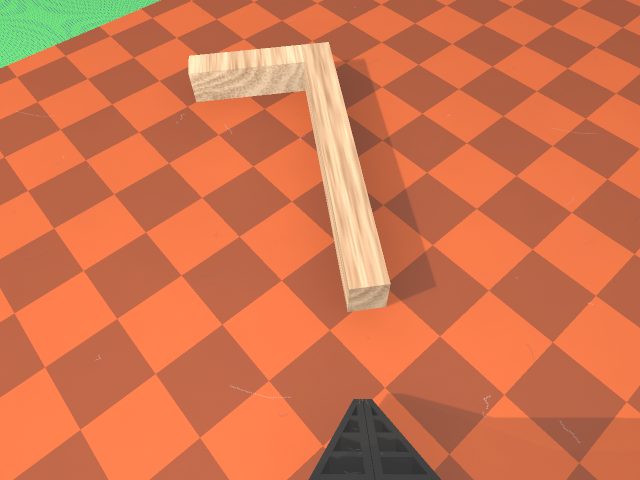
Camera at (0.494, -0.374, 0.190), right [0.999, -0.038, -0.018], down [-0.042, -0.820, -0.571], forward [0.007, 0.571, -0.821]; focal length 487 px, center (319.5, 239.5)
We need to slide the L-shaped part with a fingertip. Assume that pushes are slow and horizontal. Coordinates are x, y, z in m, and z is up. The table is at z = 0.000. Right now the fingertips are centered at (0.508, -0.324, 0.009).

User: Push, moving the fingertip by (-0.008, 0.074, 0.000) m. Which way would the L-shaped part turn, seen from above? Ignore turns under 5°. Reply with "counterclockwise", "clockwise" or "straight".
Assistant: straight

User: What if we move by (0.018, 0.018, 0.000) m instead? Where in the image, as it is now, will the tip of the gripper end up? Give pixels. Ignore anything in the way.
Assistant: (403, 359)
